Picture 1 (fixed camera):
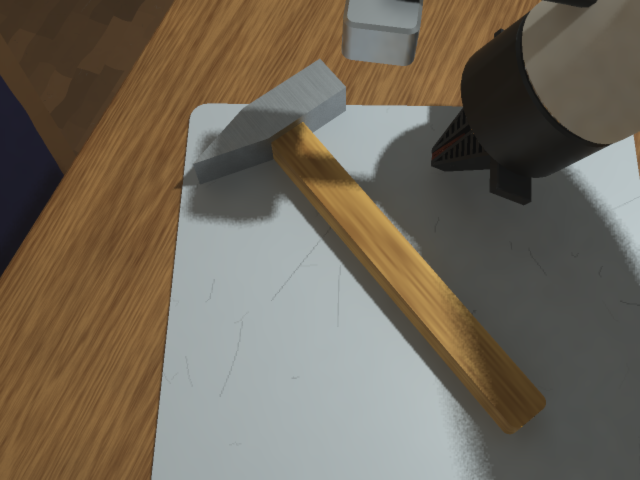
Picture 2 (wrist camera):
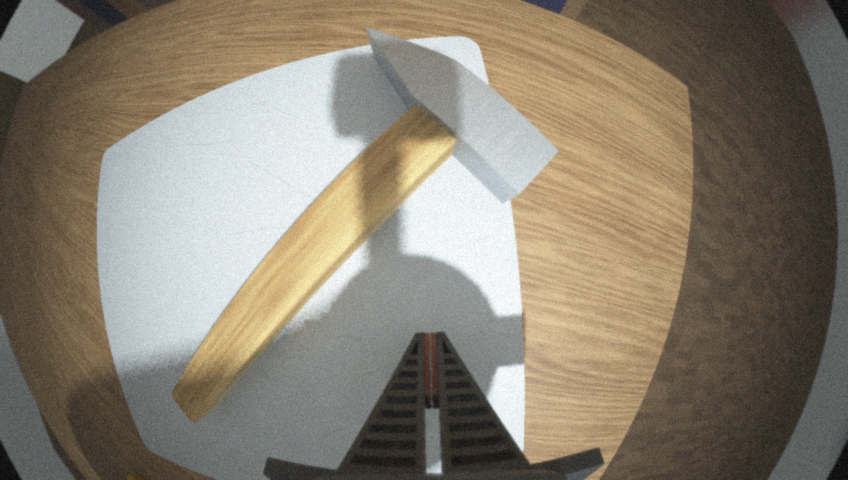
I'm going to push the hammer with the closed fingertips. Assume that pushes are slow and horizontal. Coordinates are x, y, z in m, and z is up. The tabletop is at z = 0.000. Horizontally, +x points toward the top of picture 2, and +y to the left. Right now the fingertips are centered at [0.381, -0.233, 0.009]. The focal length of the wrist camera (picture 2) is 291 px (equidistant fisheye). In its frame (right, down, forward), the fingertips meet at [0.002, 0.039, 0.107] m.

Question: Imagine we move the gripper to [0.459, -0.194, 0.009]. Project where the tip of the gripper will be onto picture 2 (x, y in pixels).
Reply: [332, 143]

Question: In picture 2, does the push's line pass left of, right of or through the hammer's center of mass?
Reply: Left of it

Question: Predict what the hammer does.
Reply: It slides, and turns clockwise by about 40° (seen from above).
